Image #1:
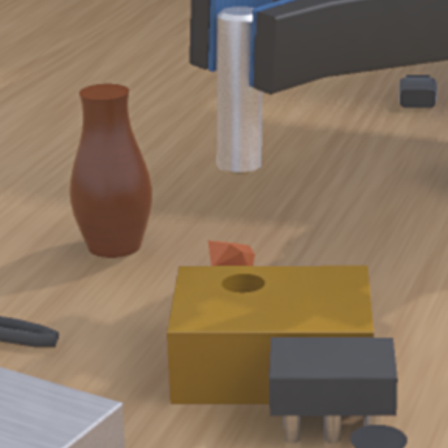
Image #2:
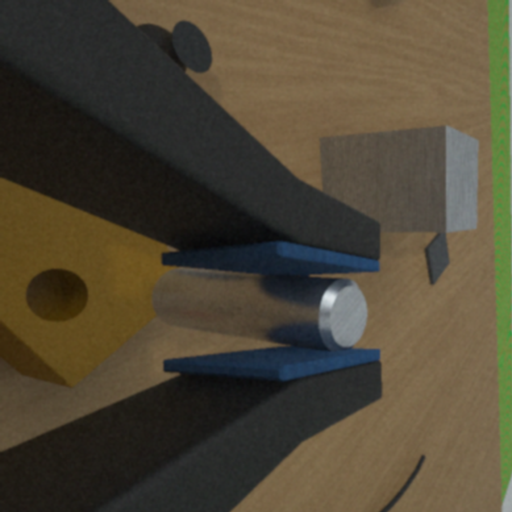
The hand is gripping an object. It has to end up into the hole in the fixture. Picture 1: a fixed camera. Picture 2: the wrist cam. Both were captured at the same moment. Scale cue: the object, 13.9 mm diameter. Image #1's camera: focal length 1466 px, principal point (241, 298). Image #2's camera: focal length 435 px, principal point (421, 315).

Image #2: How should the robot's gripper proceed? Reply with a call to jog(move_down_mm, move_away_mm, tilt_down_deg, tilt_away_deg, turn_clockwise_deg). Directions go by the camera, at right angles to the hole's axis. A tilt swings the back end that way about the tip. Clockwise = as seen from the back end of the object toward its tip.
jog(2.6, -3.0, 0, 3, 0)
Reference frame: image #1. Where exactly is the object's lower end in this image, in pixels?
(238, 168)
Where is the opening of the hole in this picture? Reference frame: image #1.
(243, 283)
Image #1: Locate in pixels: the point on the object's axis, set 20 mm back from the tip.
(239, 106)
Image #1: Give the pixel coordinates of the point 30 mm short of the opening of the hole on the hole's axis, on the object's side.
(241, 197)
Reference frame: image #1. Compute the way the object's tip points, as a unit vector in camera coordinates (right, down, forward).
[-0.01, 0.91, 0.41]
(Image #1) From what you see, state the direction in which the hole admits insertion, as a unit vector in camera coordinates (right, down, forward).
[0.02, 0.89, 0.45]
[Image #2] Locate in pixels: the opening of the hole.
(58, 295)
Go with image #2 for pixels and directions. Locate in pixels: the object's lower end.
(178, 297)
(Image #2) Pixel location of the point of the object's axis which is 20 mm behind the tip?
(238, 304)
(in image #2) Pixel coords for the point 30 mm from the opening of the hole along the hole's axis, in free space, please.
(132, 303)
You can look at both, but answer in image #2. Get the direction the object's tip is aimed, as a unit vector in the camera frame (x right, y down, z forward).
[-0.89, -0.09, 0.45]
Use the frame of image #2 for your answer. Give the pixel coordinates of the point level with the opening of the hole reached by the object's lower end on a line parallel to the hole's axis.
(73, 287)
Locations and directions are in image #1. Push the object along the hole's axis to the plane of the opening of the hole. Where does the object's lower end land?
(241, 288)
